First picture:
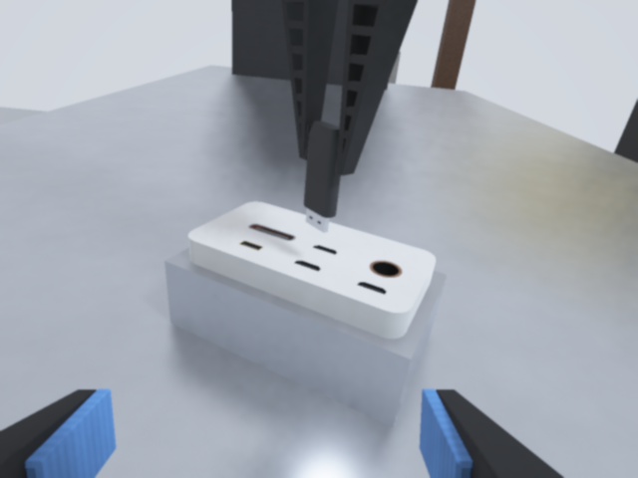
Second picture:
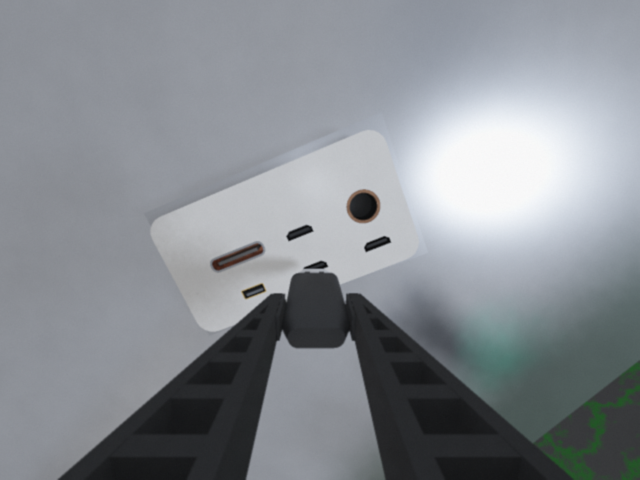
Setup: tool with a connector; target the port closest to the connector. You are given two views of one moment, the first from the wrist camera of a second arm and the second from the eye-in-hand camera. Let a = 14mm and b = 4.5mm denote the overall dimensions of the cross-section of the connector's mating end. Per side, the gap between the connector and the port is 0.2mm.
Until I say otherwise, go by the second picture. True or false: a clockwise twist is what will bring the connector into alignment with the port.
False

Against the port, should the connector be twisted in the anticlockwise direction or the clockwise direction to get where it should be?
anticlockwise

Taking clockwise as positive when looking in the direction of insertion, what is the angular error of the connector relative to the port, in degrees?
22°

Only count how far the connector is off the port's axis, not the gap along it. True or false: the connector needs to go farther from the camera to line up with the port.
True

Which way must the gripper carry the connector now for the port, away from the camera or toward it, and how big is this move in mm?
Away from the camera, 4.1 mm.

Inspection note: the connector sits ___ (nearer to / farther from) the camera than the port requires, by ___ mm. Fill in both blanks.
Nearer to, 4.1 mm
